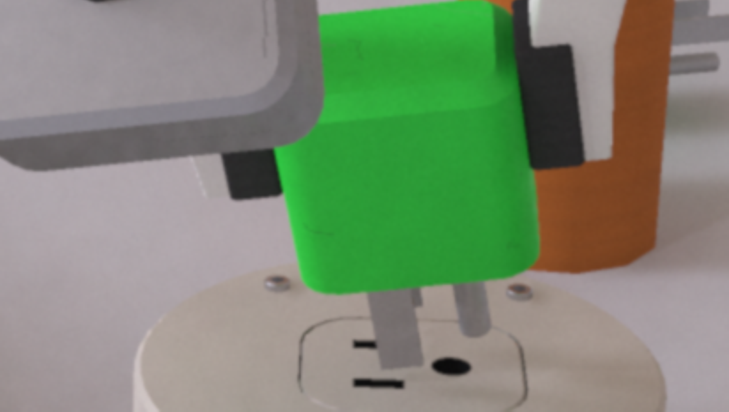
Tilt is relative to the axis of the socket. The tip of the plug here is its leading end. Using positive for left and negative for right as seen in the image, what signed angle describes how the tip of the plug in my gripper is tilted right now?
-9°
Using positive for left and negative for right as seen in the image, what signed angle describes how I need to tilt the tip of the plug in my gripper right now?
9°
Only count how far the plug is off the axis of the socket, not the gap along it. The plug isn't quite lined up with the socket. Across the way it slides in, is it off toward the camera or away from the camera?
toward
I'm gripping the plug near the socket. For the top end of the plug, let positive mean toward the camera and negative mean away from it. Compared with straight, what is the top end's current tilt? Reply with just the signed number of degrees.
18
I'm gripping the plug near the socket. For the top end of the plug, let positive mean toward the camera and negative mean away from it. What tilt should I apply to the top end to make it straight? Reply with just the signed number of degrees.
-18
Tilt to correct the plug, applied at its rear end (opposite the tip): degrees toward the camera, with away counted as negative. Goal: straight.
-18°
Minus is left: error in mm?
3.4 mm
